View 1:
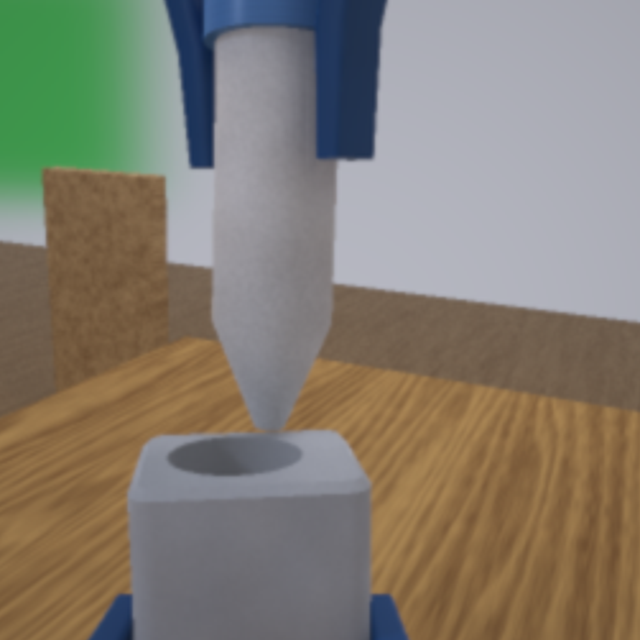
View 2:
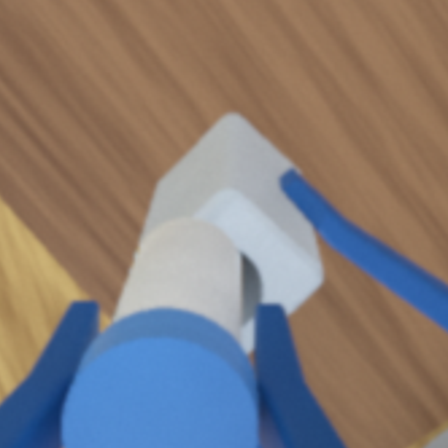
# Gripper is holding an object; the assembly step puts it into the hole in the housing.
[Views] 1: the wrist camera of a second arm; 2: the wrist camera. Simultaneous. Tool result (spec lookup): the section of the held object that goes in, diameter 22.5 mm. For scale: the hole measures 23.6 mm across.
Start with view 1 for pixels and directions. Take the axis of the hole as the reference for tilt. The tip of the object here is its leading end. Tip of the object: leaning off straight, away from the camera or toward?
Toward

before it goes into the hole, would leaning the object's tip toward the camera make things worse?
yes

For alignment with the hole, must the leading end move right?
No

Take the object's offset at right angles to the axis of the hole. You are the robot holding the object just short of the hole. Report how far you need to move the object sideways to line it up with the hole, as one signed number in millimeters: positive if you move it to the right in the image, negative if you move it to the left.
-6 mm

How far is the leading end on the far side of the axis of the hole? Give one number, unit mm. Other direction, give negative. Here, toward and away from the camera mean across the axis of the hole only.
13

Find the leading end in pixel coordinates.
(269, 427)

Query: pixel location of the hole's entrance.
(235, 454)

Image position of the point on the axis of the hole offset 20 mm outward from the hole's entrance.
(232, 340)

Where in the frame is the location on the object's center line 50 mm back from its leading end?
(276, 158)

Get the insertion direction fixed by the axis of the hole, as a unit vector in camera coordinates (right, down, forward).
[0.00, 0.98, 0.18]

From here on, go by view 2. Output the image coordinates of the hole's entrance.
(213, 289)

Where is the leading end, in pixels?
(193, 237)

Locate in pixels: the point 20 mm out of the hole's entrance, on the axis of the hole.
(210, 332)

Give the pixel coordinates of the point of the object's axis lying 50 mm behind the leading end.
(176, 334)

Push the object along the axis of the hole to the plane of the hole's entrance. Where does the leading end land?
(194, 235)

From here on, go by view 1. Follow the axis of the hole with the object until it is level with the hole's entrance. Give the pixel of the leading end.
(269, 433)

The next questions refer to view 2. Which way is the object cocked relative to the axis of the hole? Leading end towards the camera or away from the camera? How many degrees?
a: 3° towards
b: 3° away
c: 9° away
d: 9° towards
b

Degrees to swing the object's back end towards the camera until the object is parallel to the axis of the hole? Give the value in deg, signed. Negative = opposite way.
-3
